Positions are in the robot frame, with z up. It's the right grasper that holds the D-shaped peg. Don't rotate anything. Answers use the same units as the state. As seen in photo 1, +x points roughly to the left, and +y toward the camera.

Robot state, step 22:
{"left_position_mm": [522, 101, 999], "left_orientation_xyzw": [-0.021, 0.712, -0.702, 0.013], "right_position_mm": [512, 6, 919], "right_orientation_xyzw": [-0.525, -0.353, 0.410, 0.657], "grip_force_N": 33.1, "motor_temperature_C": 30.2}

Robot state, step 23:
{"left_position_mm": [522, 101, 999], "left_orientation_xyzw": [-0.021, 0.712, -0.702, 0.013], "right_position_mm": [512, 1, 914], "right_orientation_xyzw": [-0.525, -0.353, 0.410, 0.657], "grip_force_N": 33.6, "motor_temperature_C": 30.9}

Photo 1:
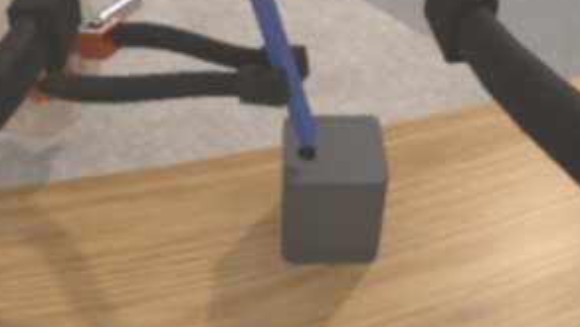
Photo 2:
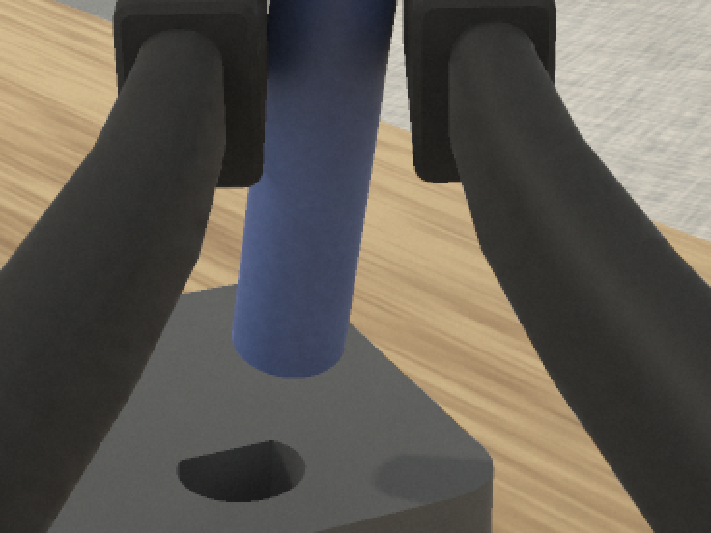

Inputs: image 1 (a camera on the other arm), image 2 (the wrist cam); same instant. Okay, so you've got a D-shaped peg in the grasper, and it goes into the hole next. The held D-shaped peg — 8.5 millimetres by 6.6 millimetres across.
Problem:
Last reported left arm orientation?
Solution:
[-0.021, 0.712, -0.702, 0.013]
